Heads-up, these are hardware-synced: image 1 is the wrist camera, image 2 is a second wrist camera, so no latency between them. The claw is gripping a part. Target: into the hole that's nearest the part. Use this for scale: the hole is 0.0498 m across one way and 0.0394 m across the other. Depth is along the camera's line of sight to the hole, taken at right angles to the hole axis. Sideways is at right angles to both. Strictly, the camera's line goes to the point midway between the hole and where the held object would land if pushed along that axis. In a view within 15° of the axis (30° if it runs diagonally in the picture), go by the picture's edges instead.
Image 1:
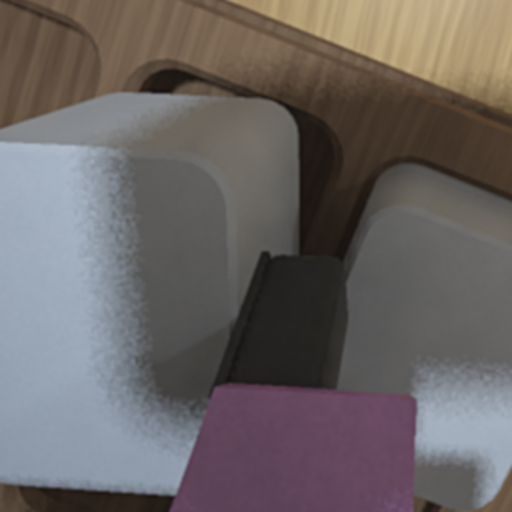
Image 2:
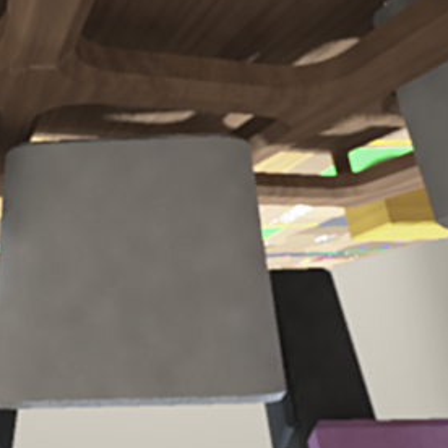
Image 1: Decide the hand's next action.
Twist the part 20° clockwise, as seen from its tail end. Then push it straight in.
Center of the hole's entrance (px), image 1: (203, 215)
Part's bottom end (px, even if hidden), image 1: (197, 223)
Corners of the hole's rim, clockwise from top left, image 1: (143, 57), (344, 137), (257, 359), (73, 287)
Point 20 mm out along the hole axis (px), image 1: (148, 268)
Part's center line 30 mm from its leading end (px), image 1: (99, 320)
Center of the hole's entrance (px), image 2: (133, 159)
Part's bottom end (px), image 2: (132, 176)
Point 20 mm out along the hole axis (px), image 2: (137, 275)
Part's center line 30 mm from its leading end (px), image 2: (138, 367)
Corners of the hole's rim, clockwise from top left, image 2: (52, 105), (295, 123), (181, 191), (14, 185)
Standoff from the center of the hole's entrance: 3.2 mm
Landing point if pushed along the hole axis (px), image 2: (132, 159)
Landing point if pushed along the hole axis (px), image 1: (204, 216)
